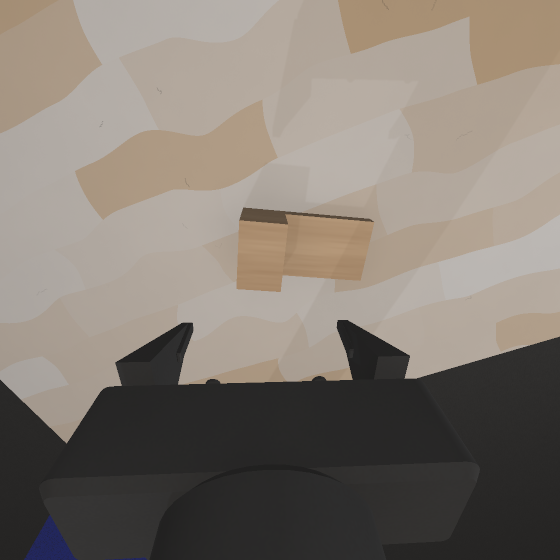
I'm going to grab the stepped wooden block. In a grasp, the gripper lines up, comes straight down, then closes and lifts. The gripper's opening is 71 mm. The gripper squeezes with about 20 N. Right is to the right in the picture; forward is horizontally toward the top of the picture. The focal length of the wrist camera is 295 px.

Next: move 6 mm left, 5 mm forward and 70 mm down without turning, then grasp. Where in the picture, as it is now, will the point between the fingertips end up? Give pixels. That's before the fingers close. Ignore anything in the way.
[256, 262]

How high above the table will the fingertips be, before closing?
37 mm

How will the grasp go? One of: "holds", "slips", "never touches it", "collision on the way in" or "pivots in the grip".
holds

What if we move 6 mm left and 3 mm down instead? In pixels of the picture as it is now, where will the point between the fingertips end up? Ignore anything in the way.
[254, 322]

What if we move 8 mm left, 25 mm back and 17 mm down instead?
[252, 344]

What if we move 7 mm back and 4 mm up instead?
[266, 340]

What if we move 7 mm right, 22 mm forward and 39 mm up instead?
[284, 333]
